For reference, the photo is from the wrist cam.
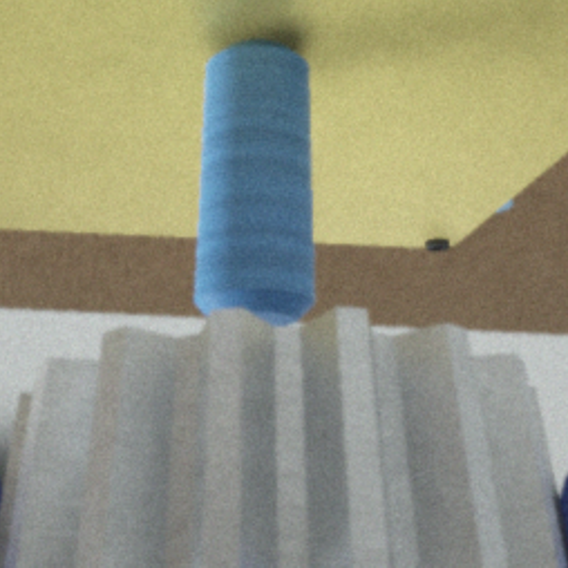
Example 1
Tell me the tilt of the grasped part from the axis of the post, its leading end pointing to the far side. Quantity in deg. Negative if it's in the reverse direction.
11
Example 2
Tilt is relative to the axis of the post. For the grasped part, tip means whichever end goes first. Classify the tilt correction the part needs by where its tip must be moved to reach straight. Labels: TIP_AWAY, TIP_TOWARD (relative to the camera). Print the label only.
TIP_TOWARD
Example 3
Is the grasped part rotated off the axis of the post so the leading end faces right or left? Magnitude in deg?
left, 1 degree
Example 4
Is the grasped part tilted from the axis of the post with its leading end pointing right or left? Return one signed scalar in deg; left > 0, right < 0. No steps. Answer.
1
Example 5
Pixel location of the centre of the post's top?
[254, 320]
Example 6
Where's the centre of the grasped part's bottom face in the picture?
[278, 411]
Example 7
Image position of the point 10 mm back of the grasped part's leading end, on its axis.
[280, 516]
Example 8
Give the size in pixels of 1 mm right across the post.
8.8
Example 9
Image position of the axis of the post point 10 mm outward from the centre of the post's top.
[253, 417]
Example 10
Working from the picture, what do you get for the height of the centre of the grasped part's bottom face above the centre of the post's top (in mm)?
9.4 mm
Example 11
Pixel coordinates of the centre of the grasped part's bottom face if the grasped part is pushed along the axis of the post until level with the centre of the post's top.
[278, 320]
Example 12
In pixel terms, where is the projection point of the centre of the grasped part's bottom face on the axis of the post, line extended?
[253, 411]
